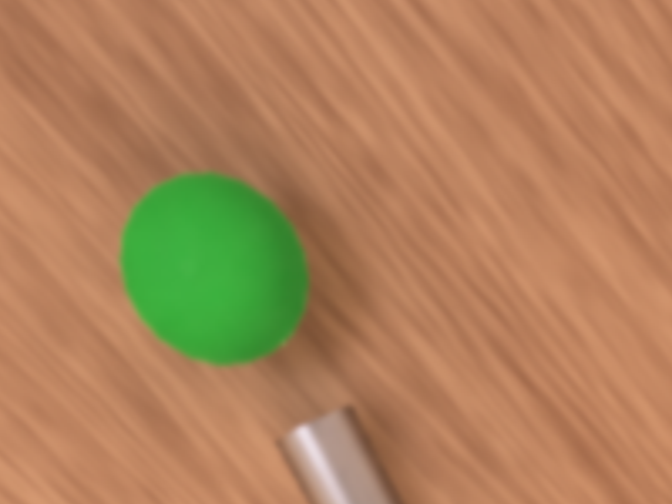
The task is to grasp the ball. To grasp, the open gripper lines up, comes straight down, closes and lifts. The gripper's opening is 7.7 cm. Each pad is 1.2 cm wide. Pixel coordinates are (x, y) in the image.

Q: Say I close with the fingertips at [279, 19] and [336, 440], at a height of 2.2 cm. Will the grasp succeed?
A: No.
